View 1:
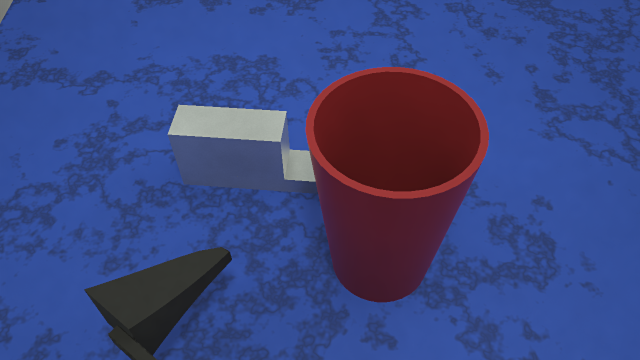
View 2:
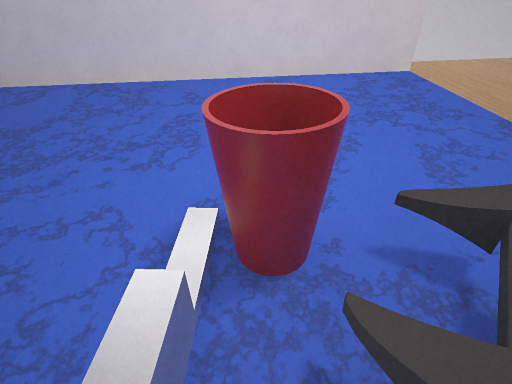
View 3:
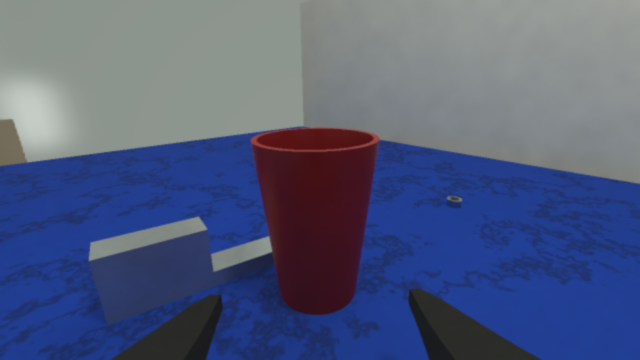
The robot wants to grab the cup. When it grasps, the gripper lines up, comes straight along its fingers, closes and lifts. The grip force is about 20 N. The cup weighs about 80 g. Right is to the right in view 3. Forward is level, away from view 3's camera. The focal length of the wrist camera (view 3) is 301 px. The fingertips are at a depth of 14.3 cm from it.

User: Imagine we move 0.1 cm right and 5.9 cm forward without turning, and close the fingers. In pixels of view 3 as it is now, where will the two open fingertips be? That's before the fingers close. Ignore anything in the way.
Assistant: [251, 237] and [385, 234]

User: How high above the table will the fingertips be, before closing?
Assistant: 4.8 cm

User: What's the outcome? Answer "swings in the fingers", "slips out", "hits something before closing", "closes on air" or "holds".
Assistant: holds
